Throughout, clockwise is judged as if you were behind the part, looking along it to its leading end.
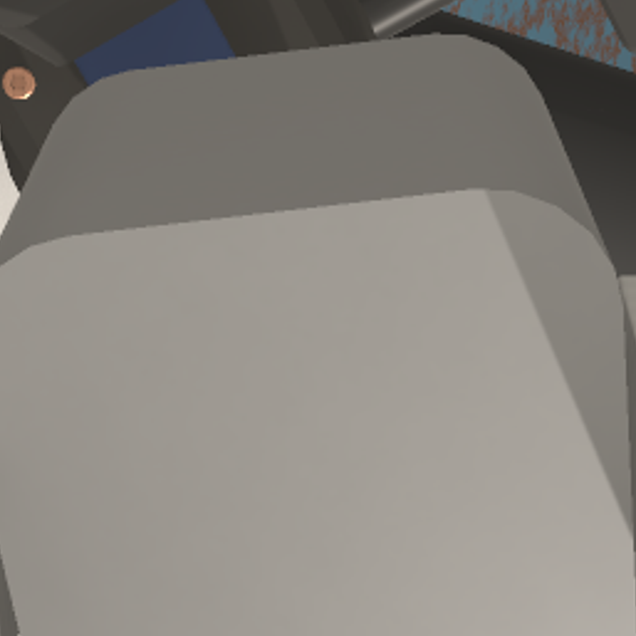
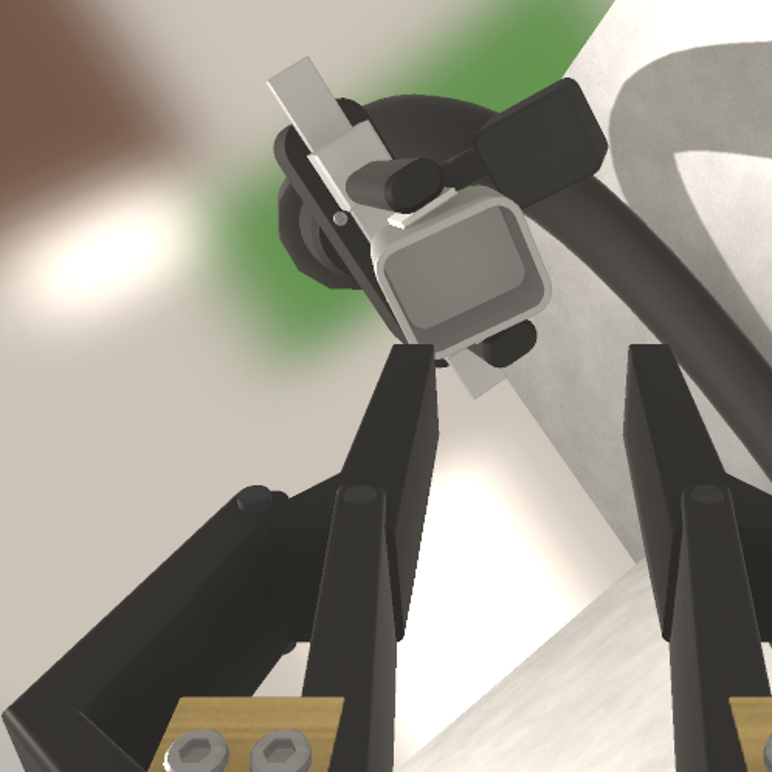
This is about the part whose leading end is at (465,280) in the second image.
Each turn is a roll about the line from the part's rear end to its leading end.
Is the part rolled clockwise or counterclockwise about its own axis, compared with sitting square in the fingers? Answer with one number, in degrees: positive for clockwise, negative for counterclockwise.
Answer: -7
